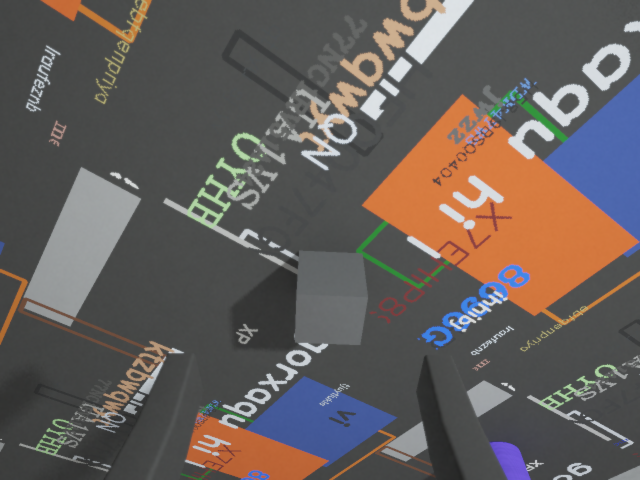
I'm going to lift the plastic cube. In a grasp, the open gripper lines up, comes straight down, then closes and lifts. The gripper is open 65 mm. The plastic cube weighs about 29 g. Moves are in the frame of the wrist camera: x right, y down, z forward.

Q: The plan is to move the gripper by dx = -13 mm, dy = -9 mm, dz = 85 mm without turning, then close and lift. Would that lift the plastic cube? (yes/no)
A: no
